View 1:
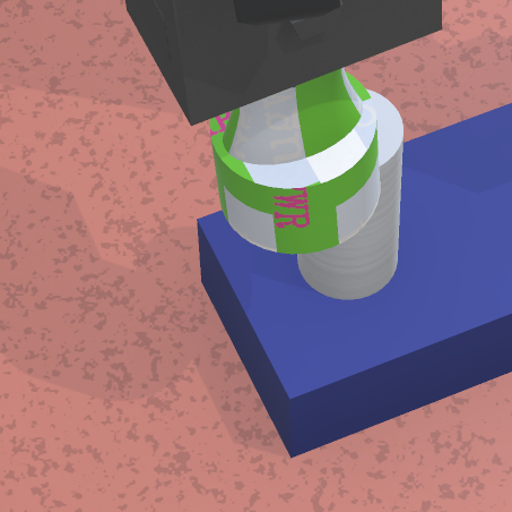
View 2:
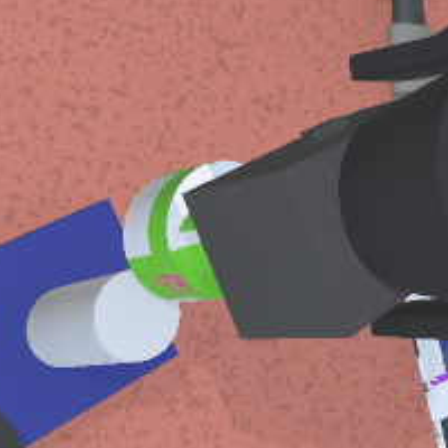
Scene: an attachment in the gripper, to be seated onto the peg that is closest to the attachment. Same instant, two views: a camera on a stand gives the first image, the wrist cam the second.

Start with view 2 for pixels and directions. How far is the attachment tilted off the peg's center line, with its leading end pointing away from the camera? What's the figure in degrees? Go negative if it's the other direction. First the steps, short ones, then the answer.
If it were straight, the attachment would be seen about 27° from end-on
It's seen about 30° from end-on
Its rear end leans 30 - 27 = 3° farther from the camera, so its leading end points closer to the camera
=> -3
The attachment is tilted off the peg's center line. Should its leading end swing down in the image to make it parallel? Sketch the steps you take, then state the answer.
Leading end at (182, 236)
50 mm back along its center line: (346, 208)
If it were straight, that would be at (332, 193)
The difference has a component of 17.7 px down in the image
At about 6.52 px/mm, that's 17.7 / 6.52 = 2.7 mm
Its rear end leans asin(2.7 / 50) = 3° that way, so its leading end points up in the image
=> Yes
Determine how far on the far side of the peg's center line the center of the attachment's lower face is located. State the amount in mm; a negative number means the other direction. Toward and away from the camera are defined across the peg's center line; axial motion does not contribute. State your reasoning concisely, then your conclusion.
View 2: leading end at (182, 236), peg at (138, 314)
View 1: leading end at (299, 190), peg at (349, 129)
Let g be the gap along the axis, d the offset away from view 2's camera, and s the offset downward in view 2
s ≈ -12.5 mm
In view 2 it looks 9.7 mm out along the axis: 0.41 g + 0.91 d + 0.07 s = 9.7
In view 1 it looks -9.3 mm out along the axis: 0.6 g - 0.16 d + 0.79 s = -9.3
Solving: g = 3.6 mm, d = 10.0 mm
=> 10.0
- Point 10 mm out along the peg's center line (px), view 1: (350, 90)
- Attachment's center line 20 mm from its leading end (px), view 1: (291, 105)
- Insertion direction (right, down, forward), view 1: [0.03, 0.53, 0.84]
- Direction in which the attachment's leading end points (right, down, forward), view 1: [0.08, 0.57, 0.82]
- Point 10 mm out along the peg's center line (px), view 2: (161, 310)
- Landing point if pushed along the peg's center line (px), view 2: (174, 238)
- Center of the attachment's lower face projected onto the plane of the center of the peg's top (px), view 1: (299, 203)
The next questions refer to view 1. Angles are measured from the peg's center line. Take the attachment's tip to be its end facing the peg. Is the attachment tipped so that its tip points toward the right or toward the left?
Its tip points toward the right.
